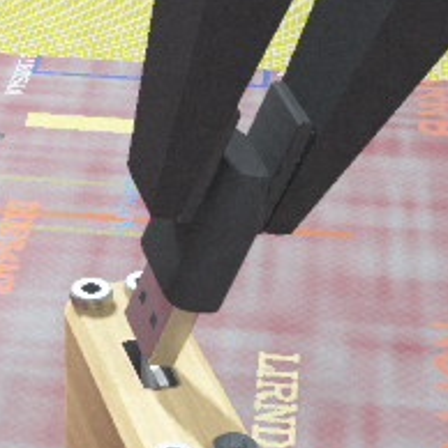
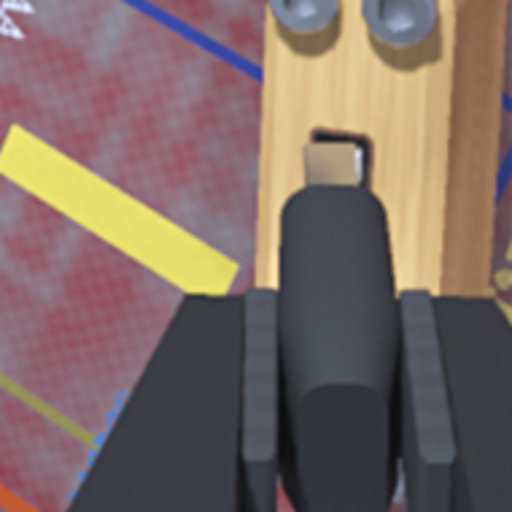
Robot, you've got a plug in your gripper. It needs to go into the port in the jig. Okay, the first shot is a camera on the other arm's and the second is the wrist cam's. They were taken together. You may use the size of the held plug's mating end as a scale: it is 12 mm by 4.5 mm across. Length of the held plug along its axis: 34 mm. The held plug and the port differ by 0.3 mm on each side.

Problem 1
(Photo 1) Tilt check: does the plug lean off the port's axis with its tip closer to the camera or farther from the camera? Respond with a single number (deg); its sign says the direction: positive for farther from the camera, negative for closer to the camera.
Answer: 1
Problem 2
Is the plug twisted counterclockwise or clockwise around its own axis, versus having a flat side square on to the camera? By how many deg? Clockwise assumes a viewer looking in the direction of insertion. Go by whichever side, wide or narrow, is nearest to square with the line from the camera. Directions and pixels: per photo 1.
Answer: Counterclockwise, 32 degrees
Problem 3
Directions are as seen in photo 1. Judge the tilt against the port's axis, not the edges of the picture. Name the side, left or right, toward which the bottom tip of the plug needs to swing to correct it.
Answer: right
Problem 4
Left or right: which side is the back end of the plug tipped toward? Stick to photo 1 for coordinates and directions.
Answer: Right
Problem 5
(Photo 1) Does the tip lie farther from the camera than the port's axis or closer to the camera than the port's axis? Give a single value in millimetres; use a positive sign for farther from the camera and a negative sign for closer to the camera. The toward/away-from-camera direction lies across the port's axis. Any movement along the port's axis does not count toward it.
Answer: 1.1
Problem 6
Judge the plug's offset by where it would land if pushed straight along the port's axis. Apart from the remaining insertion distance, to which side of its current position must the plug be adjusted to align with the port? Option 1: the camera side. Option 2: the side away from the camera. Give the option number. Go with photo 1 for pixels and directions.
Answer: 1
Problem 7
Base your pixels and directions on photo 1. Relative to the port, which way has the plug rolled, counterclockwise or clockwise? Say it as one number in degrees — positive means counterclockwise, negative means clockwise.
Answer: 2
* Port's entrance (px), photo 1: (149, 363)
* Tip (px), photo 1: (147, 340)
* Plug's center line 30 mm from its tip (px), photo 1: (227, 172)
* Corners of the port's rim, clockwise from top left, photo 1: (120, 341), (153, 337), (179, 385), (144, 390)
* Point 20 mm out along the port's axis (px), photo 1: (152, 245)
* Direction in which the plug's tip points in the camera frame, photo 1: [-0.34, 0.77, 0.55]
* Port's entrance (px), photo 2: (338, 202)
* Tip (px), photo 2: (329, 204)
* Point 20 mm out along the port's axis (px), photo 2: (266, 298)
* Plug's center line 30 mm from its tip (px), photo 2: (340, 427)
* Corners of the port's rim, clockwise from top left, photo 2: (314, 130), (369, 139), (363, 275), (307, 264)
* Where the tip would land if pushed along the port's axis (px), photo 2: (339, 191)
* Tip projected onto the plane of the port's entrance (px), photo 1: (147, 358)
